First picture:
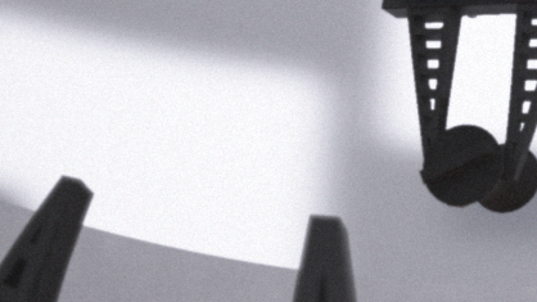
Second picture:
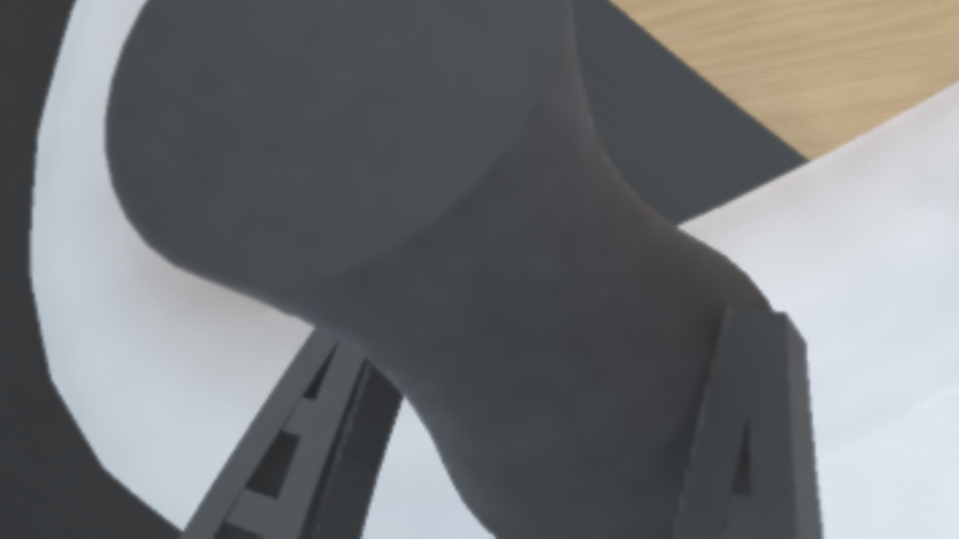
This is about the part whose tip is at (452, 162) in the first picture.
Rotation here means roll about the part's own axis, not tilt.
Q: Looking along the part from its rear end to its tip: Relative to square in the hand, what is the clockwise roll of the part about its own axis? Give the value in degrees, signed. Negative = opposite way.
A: 28.2
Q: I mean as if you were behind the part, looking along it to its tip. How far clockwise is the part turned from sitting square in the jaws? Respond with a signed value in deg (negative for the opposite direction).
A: 28.2
